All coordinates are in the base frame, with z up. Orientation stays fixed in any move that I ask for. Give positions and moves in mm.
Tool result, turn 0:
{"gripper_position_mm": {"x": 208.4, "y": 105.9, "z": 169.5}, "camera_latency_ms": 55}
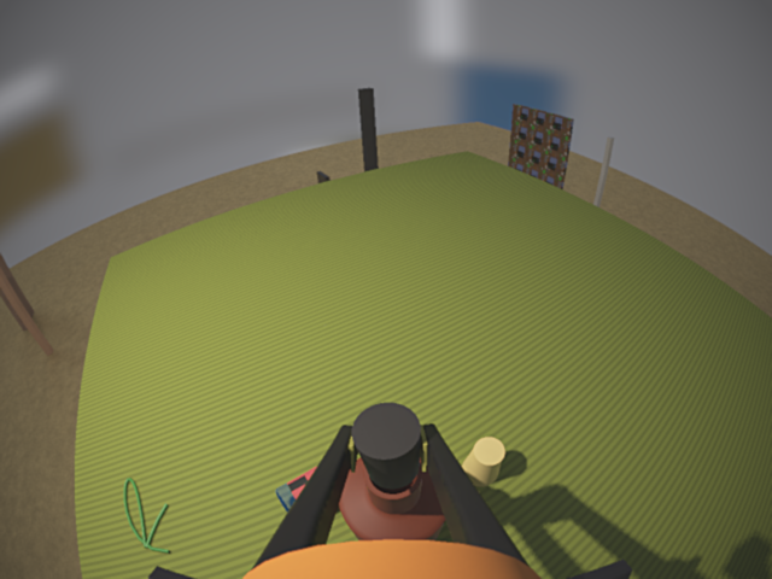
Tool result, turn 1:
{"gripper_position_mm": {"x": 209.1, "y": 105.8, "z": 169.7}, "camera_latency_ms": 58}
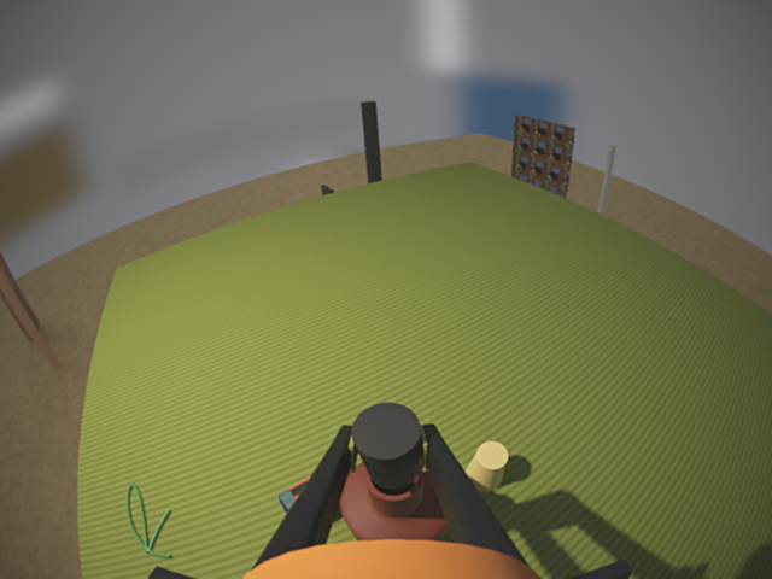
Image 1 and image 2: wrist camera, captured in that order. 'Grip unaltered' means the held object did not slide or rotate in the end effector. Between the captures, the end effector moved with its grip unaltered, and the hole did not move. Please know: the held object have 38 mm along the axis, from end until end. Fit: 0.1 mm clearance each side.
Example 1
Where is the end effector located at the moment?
{"x": 209.1, "y": 105.8, "z": 169.7}
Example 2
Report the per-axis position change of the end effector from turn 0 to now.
{"x": 0.7, "y": -0.1, "z": 0.2}
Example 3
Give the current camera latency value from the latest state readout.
58 ms
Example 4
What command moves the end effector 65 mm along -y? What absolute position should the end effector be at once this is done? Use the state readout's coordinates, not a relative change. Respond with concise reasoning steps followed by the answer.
Now at {"x": 209.1, "y": 105.8, "z": 169.7}
Move by {"x": 0.0, "y": -65.0, "z": 0.0}
x: 209.1 + 0.0 = 209.1
y: 105.8 - 65.0 = 40.8
z: 169.7 + 0.0 = 169.7
Answer: {"x": 209.1, "y": 40.8, "z": 169.7}
